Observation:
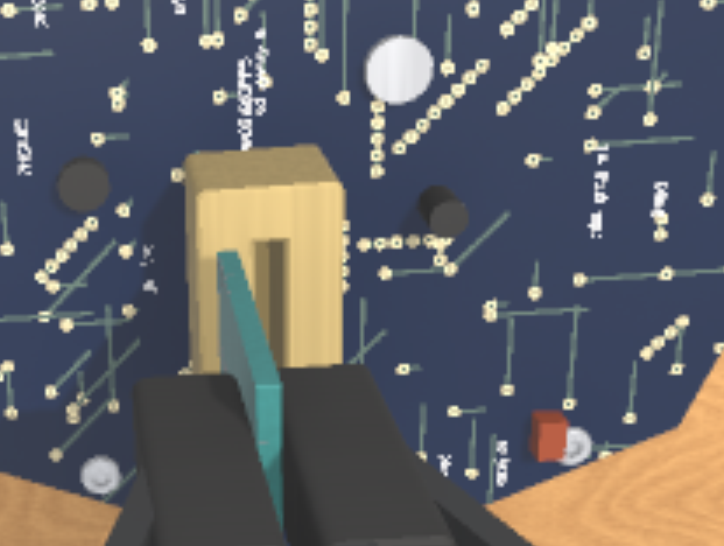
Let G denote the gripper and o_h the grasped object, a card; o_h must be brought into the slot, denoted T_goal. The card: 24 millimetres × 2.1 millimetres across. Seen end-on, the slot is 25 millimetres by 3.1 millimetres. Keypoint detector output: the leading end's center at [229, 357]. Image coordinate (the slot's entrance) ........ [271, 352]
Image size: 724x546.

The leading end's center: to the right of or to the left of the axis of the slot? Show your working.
Leading end at [229, 357], slot at [271, 352]
Gap along the axis ≈ 3.6 mm
Pushed straight in, it lands at [225, 343]
Its miss has a component of 41.3 px left
Scale that way ≈ 9.4 px/mm
Offset = 41.3 / 9.4 = 4.4 mm
Answer: left
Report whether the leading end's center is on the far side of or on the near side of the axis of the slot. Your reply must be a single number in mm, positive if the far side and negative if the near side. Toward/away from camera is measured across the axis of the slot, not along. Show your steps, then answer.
Leading end at [229, 357], slot at [271, 352]
Gap along the axis ≈ 3.6 mm
Pushed straight in, it lands at [225, 343]
Its miss has a component of 22.1 px to the near side
Scale that way ≈ 8.41 px/mm
Offset = 22.1 / 8.41 = 2.6 mm
Answer: -2.6
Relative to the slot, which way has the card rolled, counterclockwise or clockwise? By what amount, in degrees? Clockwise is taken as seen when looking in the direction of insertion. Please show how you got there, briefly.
Across its leading end, its midline runs from [219, 357] to [239, 356]
Matched to the slot, that would run from [219, 357] to [239, 356]
So it's rolled about 0°
Answer: 0 degrees
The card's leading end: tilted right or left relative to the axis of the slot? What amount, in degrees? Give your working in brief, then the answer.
Leading end at [229, 357]
10 mm back along its center line: [240, 399]
If it were straight, that would be at [241, 399]
The difference has a component of 0.7 px left
At about 10.23 px/mm, that's 0.7 / 10.23 = 0.1 mm
Its tail end leans asin(0.1 / 10) = 1° that way, so its leading end points right
Answer: 1 degree right
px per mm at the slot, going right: 9.4
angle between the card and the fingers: 1 degree
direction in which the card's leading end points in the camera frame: [0.02, -0.40, 0.91]
